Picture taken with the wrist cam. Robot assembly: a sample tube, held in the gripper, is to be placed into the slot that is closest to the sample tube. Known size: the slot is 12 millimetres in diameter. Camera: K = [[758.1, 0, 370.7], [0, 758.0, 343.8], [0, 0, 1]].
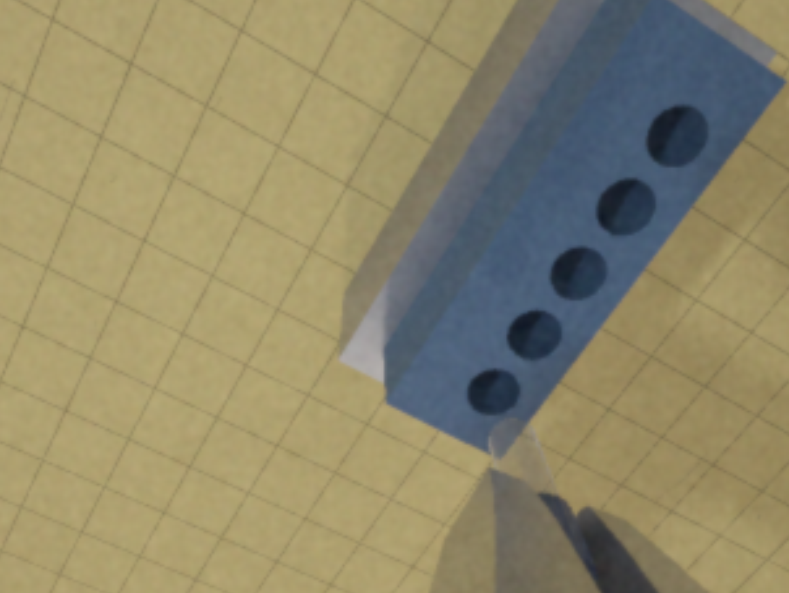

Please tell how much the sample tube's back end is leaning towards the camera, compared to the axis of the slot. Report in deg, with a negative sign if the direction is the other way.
0
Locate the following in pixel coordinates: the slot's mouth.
[493, 393]
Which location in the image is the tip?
[511, 436]
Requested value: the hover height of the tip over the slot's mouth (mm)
27.3 mm
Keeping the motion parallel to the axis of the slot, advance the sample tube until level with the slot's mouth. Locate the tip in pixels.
[489, 372]
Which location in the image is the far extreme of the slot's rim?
[500, 414]
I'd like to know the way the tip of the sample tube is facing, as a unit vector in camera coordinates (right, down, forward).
[-0.01, -0.42, 0.91]
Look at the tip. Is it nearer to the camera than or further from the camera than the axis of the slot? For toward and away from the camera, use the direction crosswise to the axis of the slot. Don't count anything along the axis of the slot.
nearer
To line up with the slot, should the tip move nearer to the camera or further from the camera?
further
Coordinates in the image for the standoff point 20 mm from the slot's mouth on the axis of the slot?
[508, 440]
